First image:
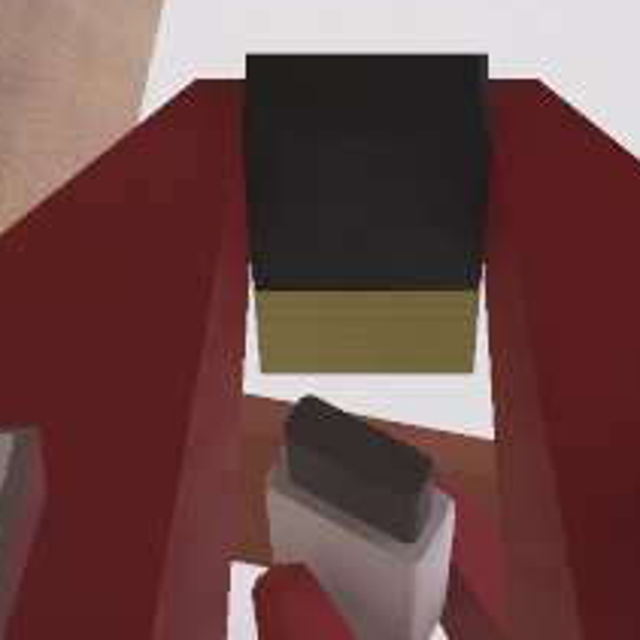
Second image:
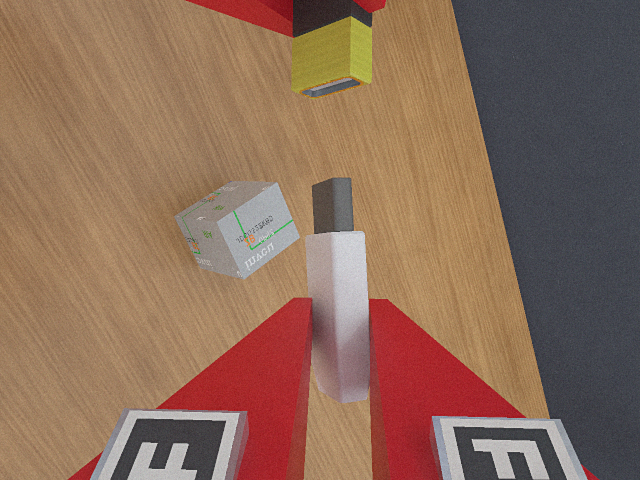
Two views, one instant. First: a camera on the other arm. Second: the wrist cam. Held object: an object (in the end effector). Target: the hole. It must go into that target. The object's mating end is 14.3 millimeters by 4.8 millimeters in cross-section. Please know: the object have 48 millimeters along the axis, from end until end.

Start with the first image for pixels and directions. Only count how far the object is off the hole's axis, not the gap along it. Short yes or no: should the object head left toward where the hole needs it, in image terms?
No
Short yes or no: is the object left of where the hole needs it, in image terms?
Yes
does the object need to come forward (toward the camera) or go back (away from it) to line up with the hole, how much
forward, 1.4 mm
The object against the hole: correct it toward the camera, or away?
toward the camera
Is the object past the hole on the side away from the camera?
Yes
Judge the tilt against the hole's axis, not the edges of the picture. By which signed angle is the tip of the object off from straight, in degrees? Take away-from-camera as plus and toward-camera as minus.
-6°
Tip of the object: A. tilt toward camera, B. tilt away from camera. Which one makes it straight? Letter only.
B
